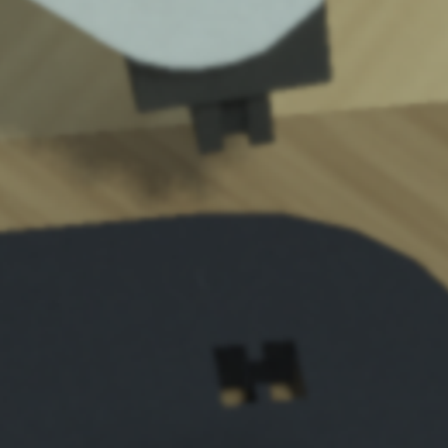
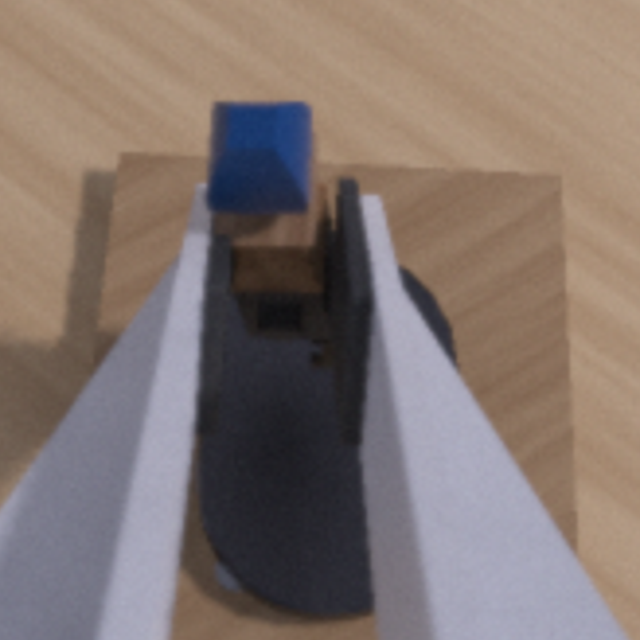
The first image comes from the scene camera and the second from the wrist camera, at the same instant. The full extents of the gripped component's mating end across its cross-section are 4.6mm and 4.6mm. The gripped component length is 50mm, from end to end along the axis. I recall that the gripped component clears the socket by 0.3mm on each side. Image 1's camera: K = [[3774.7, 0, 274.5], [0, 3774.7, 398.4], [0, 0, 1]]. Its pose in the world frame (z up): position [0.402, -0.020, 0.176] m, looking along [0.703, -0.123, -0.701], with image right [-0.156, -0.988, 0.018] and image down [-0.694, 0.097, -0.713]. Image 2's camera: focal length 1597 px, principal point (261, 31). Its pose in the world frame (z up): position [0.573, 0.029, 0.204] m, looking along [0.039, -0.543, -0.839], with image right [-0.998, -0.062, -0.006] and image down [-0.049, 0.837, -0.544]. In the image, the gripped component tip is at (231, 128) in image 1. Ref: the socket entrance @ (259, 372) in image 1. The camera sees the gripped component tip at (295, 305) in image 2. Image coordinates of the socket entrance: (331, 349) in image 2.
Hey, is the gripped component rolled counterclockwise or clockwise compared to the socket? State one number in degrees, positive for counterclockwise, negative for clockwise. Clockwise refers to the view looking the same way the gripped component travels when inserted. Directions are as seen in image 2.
0
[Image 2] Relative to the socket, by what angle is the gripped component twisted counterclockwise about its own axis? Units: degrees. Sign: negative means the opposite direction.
0
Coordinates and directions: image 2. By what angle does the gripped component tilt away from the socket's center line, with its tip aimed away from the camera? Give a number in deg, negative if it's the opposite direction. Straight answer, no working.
5
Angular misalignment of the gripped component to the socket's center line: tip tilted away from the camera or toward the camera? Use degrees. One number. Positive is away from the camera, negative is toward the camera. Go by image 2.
5
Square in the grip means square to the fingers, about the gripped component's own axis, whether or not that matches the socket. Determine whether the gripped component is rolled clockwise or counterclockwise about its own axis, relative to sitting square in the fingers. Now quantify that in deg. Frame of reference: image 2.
0°
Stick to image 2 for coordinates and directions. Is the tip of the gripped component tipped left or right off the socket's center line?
Right
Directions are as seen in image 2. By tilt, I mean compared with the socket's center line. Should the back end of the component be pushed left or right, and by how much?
Right, 5°
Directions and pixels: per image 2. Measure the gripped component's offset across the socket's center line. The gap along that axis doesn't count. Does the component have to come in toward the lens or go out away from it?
out
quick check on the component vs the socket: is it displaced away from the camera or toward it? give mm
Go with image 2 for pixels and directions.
toward the camera, 1.3 mm
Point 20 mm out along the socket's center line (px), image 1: (264, 128)
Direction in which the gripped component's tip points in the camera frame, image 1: [0.08, 0.76, 0.64]
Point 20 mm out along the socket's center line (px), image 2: (336, 285)
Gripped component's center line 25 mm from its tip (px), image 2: (277, 228)
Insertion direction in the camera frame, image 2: [0.01, 0.54, 0.84]
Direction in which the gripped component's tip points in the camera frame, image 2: [0.10, 0.47, 0.88]
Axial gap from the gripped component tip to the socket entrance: 16.2 mm
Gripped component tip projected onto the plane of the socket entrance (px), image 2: (294, 356)
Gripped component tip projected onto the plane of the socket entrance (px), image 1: (229, 323)
